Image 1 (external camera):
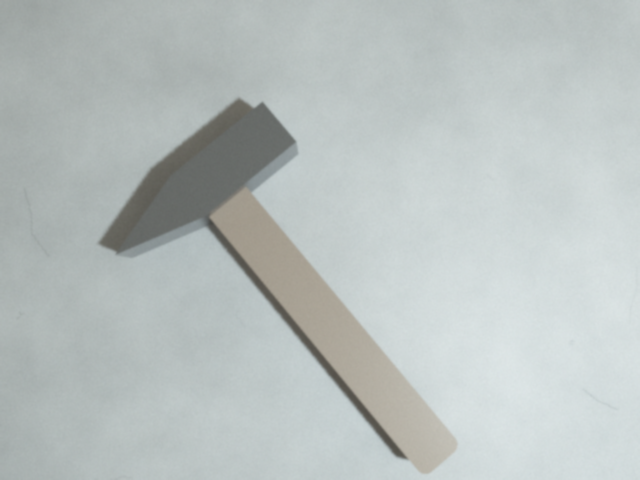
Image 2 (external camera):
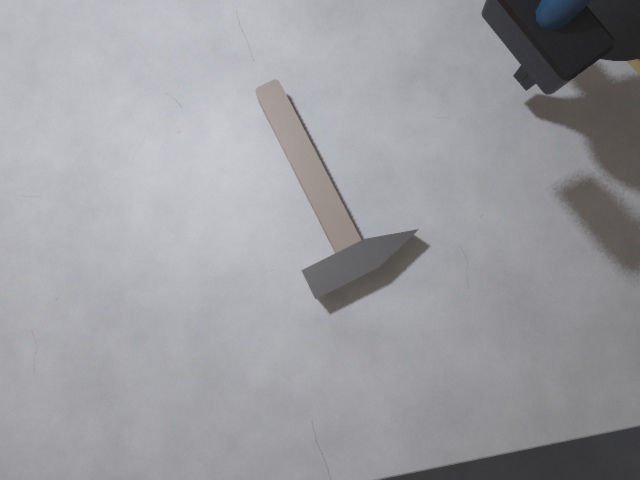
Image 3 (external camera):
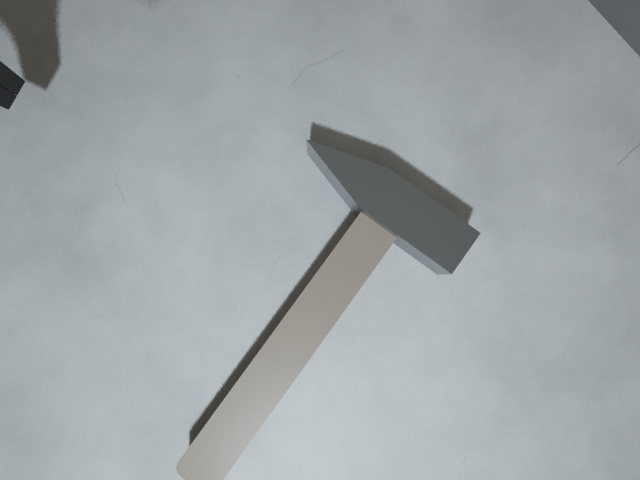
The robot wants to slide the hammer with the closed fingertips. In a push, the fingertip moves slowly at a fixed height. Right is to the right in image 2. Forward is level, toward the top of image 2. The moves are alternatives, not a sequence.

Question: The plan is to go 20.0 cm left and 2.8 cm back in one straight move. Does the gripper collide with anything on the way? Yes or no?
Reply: No

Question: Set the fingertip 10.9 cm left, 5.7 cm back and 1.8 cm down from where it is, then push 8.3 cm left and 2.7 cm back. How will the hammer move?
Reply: It slides, and turns counterclockwise by about 35° (seen from above).

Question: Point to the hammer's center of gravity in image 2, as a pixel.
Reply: (347, 253)

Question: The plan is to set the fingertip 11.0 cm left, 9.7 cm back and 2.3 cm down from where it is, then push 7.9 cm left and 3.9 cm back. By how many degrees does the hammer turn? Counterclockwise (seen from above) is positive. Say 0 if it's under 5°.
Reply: 67

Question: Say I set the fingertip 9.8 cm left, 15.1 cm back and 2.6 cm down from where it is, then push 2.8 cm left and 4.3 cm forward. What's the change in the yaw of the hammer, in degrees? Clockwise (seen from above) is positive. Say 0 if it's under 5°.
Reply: -45

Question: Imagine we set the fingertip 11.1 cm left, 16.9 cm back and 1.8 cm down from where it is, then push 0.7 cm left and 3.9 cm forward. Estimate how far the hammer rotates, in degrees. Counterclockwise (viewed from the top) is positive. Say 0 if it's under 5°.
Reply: 21

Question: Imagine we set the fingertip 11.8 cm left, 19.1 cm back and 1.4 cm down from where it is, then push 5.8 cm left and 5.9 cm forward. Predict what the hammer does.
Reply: It slides, and turns clockwise by about 45° (seen from above).

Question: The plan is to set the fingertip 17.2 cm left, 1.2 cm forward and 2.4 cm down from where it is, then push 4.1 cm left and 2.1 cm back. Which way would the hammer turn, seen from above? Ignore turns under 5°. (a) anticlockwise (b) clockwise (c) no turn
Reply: a

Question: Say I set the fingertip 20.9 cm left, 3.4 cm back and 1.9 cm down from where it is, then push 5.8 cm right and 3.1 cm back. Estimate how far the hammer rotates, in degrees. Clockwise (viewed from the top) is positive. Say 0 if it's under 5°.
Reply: 24

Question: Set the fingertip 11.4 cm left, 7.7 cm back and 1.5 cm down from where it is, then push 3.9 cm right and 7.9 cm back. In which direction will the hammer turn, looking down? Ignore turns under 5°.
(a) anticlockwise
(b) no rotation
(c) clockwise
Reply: c

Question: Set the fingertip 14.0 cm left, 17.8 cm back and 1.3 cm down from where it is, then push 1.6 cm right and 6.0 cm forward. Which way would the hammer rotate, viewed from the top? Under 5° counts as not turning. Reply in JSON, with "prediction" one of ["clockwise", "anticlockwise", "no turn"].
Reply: {"prediction": "anticlockwise"}
